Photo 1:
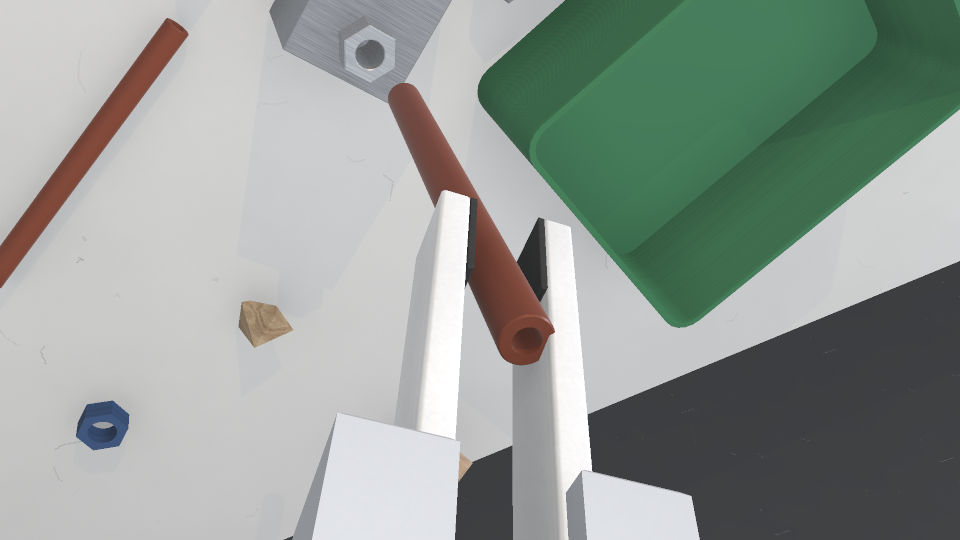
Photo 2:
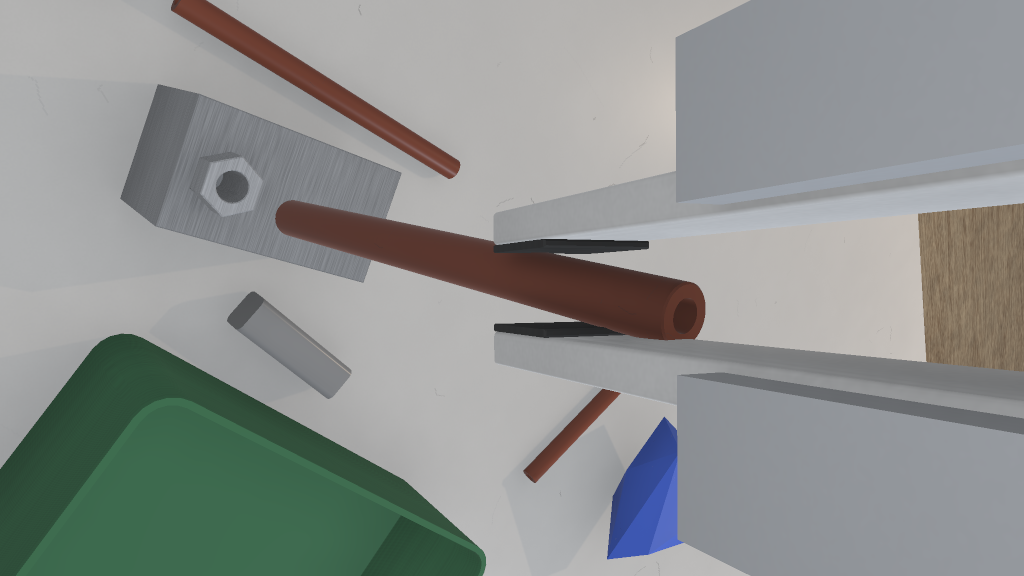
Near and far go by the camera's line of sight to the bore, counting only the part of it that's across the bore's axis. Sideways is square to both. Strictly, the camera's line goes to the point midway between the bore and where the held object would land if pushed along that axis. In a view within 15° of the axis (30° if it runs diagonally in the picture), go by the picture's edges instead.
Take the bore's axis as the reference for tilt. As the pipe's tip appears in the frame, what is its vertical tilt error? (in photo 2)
Tip tilted down
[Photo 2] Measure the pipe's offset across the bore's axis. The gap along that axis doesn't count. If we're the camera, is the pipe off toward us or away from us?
away from us
